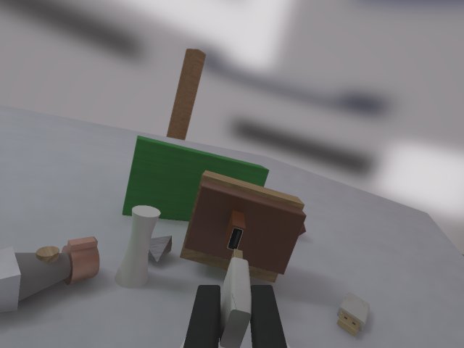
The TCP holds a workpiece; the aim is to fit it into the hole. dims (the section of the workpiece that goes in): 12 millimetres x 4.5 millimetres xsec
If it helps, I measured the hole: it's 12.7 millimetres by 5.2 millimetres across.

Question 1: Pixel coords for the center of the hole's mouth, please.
(235, 239)
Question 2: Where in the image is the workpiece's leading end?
(235, 259)
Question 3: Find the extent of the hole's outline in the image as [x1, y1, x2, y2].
[227, 227, 242, 250]
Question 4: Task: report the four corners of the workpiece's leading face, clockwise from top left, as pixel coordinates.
(234, 248), (242, 250), (235, 270), (227, 268)
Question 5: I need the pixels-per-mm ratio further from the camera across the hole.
1.7
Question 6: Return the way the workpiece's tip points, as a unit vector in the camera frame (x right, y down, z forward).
[0.00, -0.22, 0.98]
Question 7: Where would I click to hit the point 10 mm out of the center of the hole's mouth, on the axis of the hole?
(235, 248)
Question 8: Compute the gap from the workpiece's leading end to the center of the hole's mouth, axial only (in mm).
11.9
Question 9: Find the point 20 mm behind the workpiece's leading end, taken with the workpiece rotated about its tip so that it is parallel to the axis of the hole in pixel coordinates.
(234, 285)
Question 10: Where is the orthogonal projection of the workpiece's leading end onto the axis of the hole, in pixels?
(235, 250)
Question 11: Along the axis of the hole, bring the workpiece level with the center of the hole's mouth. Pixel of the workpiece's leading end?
(235, 248)
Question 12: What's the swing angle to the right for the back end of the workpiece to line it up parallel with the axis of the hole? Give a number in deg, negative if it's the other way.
0
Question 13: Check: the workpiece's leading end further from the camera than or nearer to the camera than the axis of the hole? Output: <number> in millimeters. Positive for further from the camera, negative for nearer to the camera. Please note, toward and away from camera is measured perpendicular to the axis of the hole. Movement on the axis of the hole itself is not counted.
5.4
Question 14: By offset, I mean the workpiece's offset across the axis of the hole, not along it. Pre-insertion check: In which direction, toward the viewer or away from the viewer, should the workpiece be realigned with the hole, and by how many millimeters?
Toward the viewer, 5.4 mm
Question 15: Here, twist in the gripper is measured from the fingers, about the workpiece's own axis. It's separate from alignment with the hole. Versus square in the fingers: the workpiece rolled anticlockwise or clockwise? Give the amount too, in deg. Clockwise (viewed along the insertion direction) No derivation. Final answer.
17° clockwise
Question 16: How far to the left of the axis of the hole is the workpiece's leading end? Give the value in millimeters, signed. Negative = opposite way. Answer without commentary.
0.0
